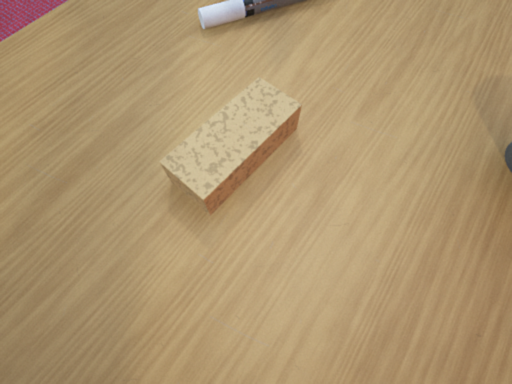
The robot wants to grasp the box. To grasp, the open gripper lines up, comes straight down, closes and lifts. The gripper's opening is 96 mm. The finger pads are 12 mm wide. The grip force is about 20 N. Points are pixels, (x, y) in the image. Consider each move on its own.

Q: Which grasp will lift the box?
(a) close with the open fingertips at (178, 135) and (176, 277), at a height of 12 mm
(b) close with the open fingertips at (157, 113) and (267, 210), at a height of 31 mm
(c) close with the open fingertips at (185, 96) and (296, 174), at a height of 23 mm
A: (c)

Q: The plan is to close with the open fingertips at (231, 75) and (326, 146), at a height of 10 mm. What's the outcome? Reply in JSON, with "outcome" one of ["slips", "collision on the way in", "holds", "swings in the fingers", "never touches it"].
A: {"outcome": "holds"}

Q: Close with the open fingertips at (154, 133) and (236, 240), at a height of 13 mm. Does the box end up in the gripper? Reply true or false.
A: true

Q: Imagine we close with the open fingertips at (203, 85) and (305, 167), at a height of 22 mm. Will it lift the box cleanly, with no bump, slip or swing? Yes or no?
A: Yes

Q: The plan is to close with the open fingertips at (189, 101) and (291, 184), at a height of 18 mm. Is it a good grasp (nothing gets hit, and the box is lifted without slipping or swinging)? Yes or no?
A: Yes

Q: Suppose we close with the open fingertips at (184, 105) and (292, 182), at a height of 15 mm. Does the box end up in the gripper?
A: Yes
